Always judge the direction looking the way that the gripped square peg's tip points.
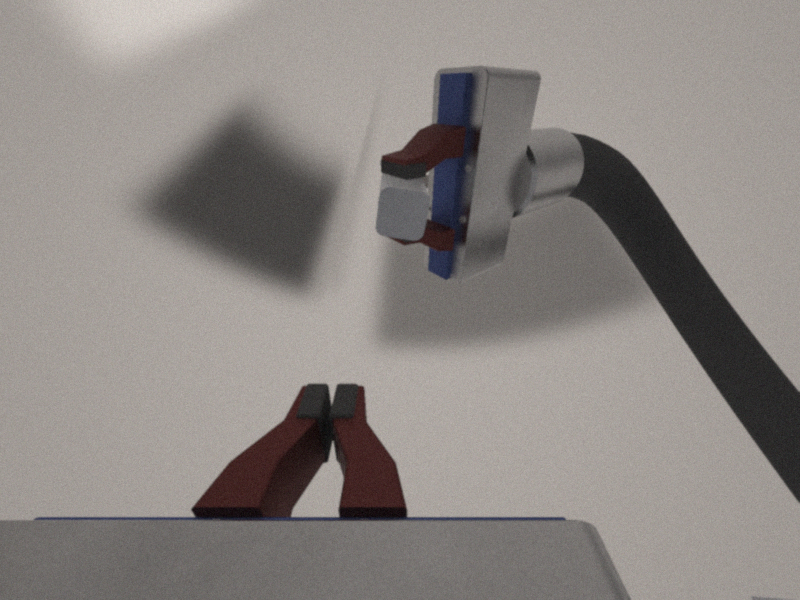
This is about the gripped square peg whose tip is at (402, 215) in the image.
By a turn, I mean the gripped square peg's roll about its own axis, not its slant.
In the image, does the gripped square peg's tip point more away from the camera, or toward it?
Toward
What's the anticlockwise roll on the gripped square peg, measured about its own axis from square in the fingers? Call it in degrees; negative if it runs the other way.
+9
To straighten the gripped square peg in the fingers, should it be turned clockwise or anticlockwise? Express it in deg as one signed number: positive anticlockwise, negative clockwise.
-9
